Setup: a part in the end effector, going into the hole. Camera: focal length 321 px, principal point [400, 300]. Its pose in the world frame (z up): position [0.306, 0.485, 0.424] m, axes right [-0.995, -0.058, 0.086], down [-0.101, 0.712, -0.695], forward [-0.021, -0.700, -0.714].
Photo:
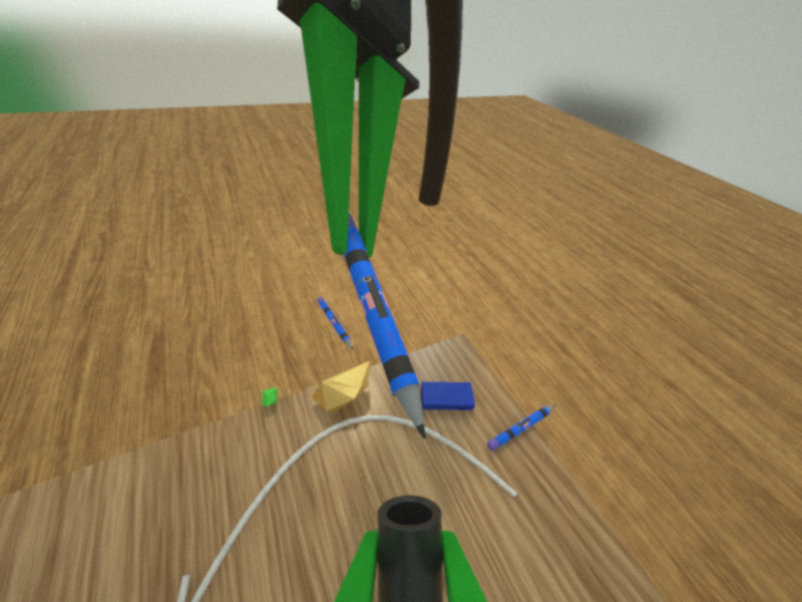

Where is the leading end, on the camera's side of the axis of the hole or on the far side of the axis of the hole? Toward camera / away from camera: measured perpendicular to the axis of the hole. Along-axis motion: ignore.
far side
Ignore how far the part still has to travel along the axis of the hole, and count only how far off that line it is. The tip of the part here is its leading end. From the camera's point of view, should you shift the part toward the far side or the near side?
The near side
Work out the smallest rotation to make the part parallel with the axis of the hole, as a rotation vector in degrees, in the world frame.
[-25, -14, -14]
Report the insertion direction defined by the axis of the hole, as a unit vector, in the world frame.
[-0.11, 0.78, -0.61]
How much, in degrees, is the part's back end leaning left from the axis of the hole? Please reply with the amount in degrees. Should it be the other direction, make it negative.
20.7
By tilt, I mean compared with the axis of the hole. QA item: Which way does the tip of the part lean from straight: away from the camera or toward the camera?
The tip leans 24.9° toward the camera.
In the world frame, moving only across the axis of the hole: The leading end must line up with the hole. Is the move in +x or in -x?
+x
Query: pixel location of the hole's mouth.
[409, 510]
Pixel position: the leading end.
[424, 438]
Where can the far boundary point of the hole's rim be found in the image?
[409, 499]
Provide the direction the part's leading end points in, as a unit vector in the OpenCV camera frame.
[0.34, 0.80, -0.50]
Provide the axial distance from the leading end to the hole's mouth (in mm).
26 mm
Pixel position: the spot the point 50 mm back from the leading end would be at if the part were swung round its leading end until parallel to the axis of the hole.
[422, 309]
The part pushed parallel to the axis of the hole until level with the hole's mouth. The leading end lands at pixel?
[425, 508]
